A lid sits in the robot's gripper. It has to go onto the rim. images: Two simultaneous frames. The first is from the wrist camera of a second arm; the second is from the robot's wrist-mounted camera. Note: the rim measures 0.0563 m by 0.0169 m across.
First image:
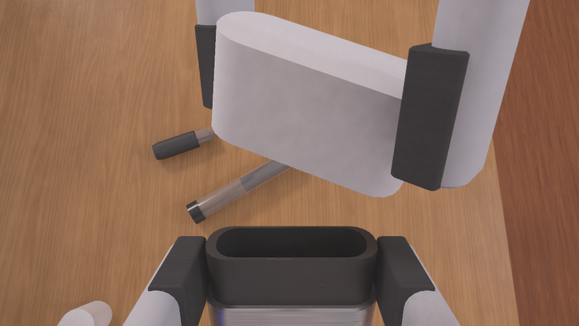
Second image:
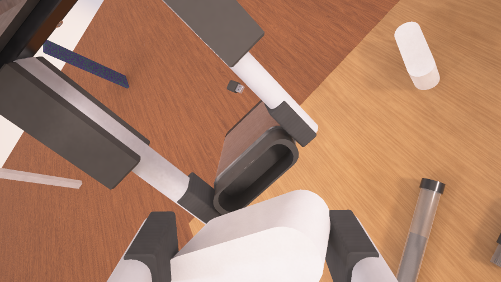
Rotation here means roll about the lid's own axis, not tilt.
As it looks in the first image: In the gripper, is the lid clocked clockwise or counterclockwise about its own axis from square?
Counterclockwise
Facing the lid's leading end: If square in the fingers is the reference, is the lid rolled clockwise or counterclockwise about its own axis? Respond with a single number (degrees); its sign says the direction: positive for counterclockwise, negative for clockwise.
-27
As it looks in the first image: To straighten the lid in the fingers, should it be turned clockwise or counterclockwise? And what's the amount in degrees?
Clockwise, 27°
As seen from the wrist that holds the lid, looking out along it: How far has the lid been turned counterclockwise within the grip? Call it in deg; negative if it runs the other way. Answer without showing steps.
27
